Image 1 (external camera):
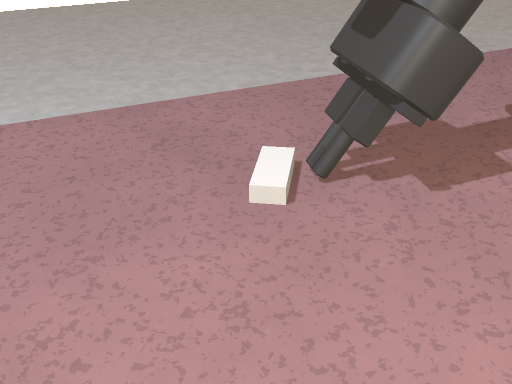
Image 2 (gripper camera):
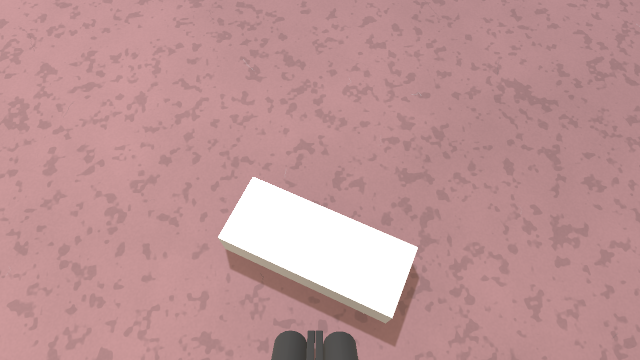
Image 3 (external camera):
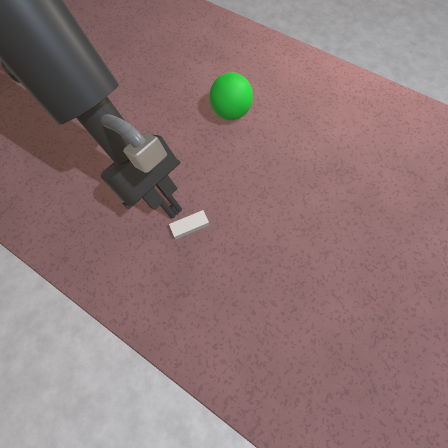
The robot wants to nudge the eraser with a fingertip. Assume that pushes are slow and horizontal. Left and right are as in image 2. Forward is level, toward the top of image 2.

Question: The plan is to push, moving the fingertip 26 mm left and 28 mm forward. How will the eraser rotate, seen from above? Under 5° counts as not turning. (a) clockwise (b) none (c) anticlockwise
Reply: a

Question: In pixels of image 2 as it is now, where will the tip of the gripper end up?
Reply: (227, 243)

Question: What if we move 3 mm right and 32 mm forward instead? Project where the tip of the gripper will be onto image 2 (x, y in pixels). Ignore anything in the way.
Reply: (326, 232)

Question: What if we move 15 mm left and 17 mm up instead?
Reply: (250, 341)

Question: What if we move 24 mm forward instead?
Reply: (315, 256)

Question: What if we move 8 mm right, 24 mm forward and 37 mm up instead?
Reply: (354, 213)

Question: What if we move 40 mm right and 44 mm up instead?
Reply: (546, 330)
